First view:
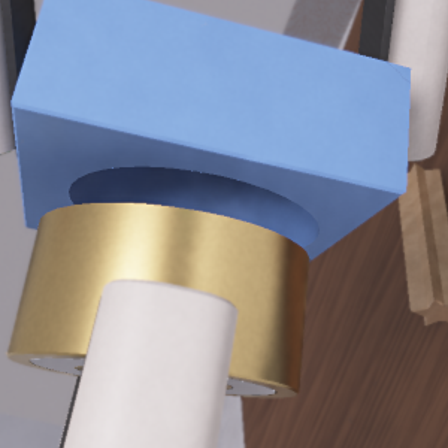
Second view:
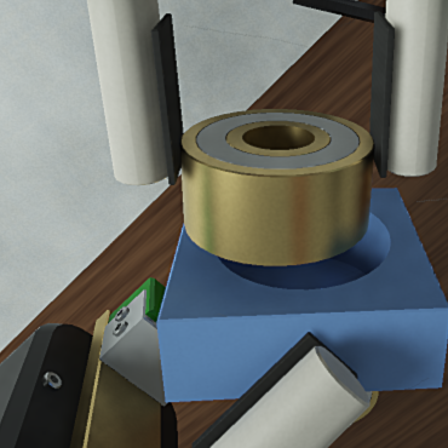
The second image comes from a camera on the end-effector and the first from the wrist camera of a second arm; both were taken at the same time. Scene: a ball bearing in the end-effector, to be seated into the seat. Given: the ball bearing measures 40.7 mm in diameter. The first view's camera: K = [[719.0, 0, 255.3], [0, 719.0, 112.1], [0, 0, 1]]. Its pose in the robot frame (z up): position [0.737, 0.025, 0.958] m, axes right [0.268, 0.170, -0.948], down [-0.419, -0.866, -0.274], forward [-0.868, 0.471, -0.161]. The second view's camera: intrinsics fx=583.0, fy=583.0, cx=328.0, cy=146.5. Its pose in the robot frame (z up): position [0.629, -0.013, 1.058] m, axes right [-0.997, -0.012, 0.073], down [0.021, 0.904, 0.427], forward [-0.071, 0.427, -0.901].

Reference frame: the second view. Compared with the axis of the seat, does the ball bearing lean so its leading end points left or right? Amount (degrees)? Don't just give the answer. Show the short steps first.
Leading end at (277, 216)
10 mm back along its center line: (278, 175)
If it were straight, that would be at (277, 175)
The difference has a component of 0.9 px right
At about 4.63 px/mm, that's 0.9 / 4.63 = 0.2 mm
Its rear end leans asin(0.2 / 10) = 1° that way, so its leading end points left
Answer: 1 degree left
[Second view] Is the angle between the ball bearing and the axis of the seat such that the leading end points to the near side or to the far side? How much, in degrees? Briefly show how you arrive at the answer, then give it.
If it were straight, the ball bearing would be seen about 61° from end-on
It's seen about 62° from end-on
Its rear end leans 62 - 61 = 1° to the far side, so its leading end points to the near side
Answer: 1 degree to the near side
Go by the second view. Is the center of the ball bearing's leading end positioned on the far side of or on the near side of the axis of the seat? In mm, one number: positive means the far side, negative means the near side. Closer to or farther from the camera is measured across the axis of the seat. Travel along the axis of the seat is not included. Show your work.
The second view: leading end at (277, 216), seat at (302, 236)
The first view: leading end at (175, 247), seat at (194, 217)
Let g be the gap along the axis, d the offset away from the second view's camera, and s the offset to the right in the second view
s ≈ -5.6 mm
In the second view it looks 4.4 mm out along the axis: 0.85 g + 0.52 d + 0.01 s = 4.4
In the first view it looks -2.0 mm across the axis (right is positive): 0.99 d - 0.15 s = -2.0
Solving: g = 7.0 mm, d = -2.9 mm
Answer: -2.9
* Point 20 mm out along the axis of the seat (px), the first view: (171, 343)
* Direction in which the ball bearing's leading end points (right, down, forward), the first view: [0.11, -0.90, 0.43]
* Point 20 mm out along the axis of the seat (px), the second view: (303, 157)
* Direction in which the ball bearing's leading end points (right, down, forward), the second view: [-0.04, 0.93, 0.36]
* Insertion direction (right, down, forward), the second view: [-0.02, 0.92, 0.39]
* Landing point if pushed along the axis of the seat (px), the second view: (278, 243)
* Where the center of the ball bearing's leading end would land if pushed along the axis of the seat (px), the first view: (183, 203)
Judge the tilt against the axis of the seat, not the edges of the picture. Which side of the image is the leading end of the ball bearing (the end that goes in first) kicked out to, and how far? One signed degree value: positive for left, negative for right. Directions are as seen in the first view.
2°
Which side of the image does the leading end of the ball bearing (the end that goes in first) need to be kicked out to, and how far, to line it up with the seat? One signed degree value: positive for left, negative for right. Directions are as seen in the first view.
-2°
